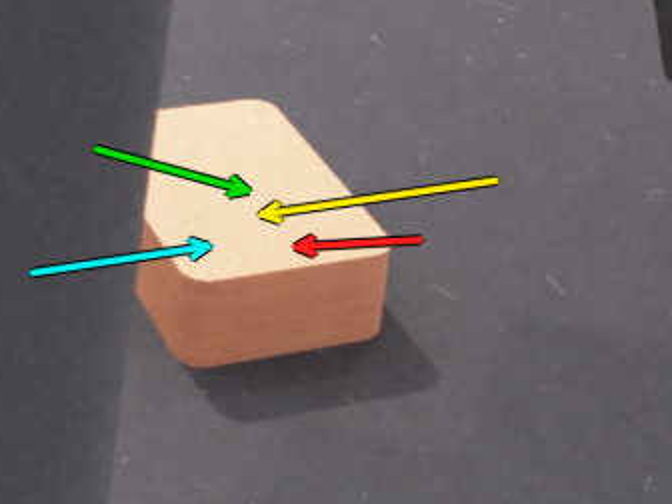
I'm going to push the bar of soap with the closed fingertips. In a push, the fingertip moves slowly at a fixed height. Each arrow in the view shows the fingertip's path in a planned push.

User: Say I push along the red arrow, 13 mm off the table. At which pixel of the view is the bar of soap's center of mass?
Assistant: (228, 223)

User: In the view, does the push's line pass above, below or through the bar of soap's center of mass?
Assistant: Below it

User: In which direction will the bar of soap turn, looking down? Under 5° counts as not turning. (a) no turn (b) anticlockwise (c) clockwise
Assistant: c
